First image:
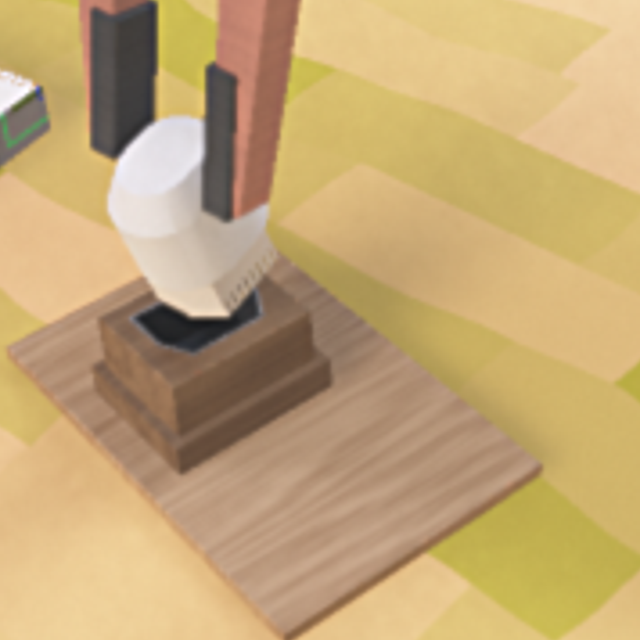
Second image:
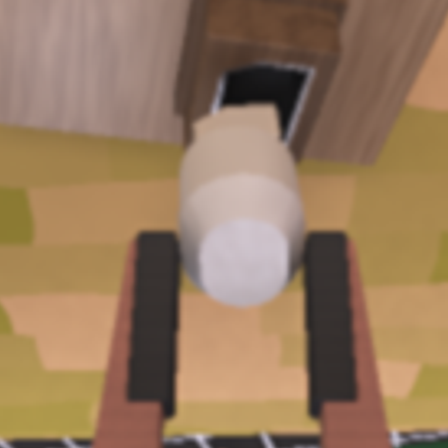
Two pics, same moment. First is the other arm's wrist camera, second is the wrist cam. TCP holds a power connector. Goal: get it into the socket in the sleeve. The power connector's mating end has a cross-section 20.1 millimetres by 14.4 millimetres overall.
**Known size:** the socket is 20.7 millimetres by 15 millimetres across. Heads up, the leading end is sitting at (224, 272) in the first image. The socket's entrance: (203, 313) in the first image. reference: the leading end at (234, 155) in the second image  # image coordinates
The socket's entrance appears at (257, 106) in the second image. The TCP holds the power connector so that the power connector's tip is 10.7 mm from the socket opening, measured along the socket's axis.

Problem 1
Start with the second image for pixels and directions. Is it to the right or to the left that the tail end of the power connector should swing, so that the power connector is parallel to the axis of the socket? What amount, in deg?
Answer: 1.8 degrees left
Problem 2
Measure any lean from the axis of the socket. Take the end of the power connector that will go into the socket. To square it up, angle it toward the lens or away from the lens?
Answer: Toward the lens
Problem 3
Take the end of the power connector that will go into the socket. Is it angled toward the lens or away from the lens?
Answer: Away from the lens
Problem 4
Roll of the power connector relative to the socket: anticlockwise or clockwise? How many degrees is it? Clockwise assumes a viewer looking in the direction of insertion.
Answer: 11.7 degrees anticlockwise
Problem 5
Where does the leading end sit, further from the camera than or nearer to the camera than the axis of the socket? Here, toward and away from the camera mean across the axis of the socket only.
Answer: Further
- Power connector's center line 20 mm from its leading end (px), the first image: (187, 202)
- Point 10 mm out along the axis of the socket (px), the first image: (197, 270)
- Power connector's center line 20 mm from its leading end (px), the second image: (240, 216)
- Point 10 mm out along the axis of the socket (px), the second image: (260, 144)
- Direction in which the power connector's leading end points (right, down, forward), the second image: [-0.05, -0.59, 0.81]
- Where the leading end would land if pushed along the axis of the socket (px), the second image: (233, 114)
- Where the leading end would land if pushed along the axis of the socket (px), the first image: (229, 317)
